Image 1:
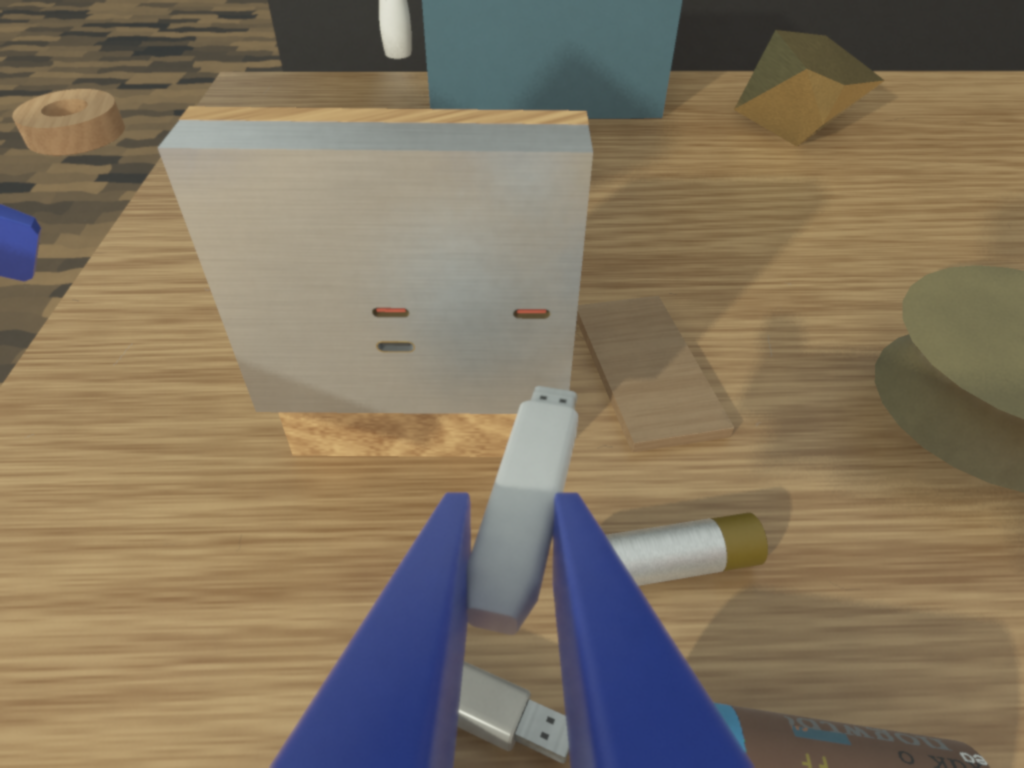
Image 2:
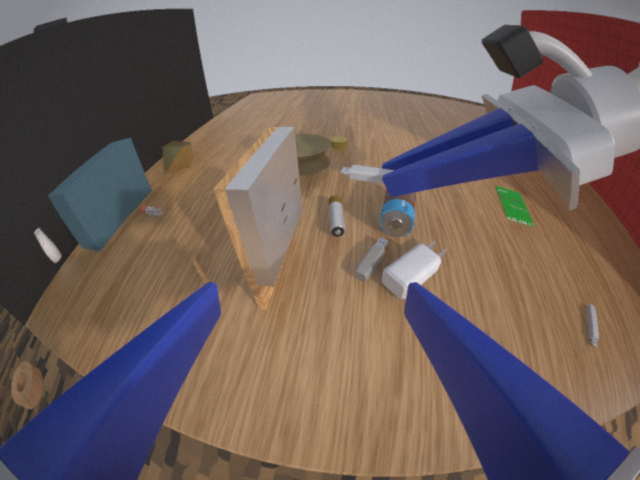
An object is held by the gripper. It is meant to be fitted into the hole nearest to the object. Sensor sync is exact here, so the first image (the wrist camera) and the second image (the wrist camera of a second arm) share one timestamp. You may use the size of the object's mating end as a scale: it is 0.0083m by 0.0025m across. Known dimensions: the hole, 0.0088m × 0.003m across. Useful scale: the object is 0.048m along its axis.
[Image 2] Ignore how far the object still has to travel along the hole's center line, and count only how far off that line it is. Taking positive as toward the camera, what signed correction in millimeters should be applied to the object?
-1.6 mm
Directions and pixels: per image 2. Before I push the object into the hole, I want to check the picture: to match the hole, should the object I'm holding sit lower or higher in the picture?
lower
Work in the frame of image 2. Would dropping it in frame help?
Yes
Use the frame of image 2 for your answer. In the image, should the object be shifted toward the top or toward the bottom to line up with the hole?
Toward the bottom
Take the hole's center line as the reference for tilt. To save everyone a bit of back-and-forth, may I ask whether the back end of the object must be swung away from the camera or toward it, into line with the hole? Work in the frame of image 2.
Away
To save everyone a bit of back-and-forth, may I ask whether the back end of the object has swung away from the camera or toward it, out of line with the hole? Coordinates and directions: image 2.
Toward
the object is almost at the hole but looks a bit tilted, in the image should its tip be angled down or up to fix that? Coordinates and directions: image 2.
its tip should be angled down.
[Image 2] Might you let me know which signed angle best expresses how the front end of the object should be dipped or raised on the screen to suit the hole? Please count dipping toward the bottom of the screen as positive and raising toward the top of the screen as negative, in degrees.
+4°
